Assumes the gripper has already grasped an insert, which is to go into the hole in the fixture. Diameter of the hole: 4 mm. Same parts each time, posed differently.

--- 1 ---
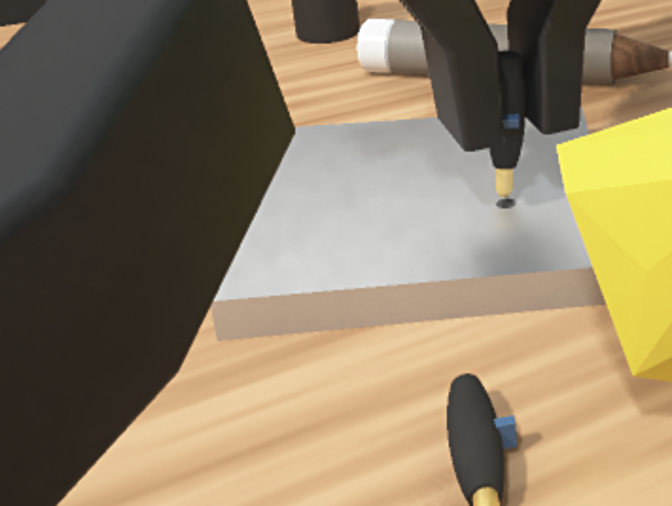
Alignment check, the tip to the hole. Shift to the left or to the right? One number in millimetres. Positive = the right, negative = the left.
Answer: 0

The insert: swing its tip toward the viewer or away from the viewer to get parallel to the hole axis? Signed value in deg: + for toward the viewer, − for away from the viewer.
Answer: -1.8
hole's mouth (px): [506, 203]
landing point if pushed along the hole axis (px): [504, 200]

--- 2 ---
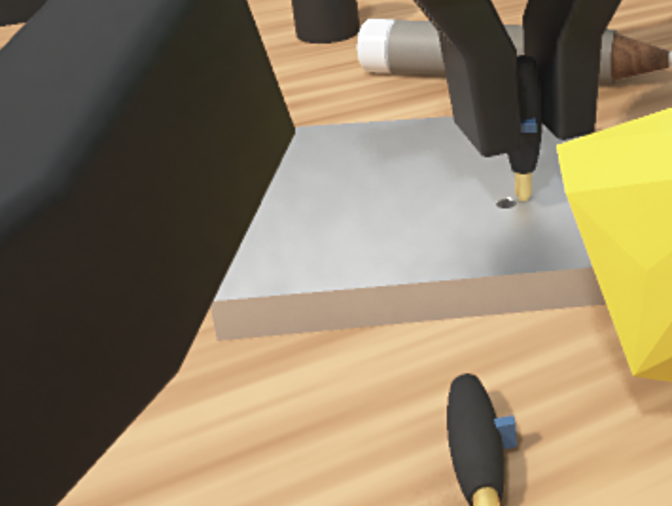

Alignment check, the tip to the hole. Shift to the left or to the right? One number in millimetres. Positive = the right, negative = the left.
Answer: -4

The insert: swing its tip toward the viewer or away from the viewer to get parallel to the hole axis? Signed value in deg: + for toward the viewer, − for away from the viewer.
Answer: -1.1
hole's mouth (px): [506, 203]
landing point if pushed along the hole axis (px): [523, 199]

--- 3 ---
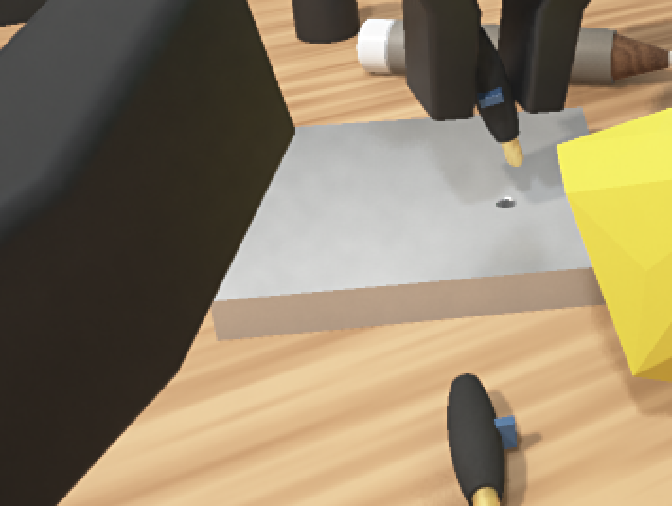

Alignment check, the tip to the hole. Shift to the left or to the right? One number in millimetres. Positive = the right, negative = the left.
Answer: -3

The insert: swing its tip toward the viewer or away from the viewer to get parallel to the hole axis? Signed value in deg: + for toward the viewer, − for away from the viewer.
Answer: 4.4
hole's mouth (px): [506, 203]
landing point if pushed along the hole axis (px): [519, 201]
